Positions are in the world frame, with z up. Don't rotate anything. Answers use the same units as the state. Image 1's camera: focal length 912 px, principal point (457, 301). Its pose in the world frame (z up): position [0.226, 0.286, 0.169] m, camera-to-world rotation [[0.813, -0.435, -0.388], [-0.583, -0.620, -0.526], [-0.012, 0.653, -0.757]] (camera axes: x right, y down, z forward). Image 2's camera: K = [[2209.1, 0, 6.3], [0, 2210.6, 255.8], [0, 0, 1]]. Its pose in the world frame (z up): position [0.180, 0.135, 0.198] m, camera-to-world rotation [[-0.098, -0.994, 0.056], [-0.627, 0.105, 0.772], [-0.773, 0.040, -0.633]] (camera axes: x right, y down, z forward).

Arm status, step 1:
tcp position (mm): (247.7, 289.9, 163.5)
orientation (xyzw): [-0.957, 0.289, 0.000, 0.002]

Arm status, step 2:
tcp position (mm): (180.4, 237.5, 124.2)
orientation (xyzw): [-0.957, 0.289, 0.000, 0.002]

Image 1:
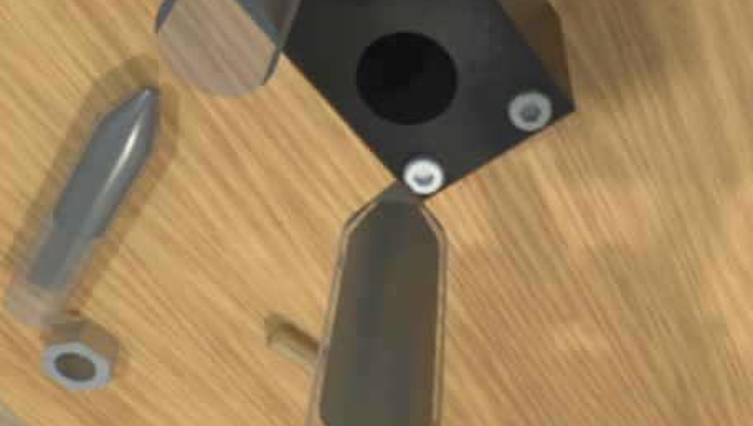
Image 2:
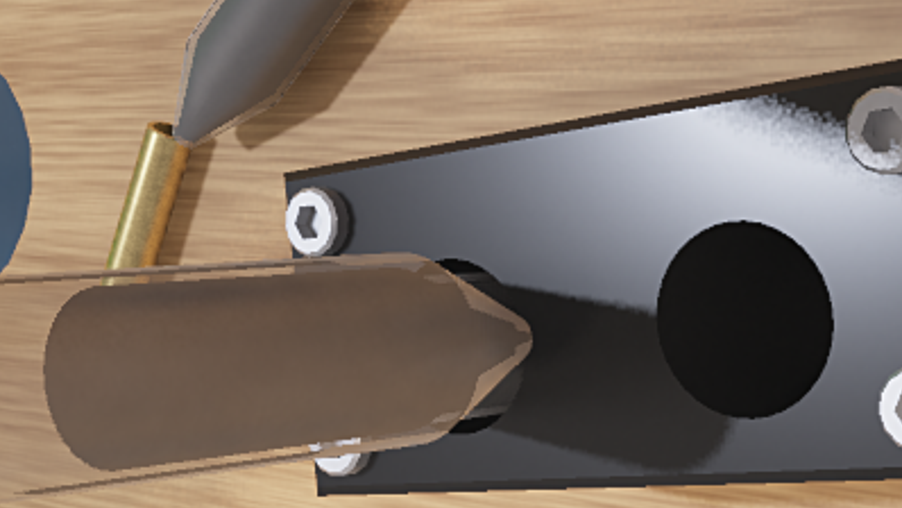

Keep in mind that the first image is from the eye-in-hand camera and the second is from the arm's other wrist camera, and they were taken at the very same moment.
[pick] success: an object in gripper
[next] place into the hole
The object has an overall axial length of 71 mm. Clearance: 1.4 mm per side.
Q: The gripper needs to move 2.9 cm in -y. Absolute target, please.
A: (180.4, 208.5, 124.2)
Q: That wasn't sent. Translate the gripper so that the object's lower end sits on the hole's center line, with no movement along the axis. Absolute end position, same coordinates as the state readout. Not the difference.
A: (180.0, 238.3, 124.2)
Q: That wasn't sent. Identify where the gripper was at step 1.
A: (247.7, 289.9, 163.5)
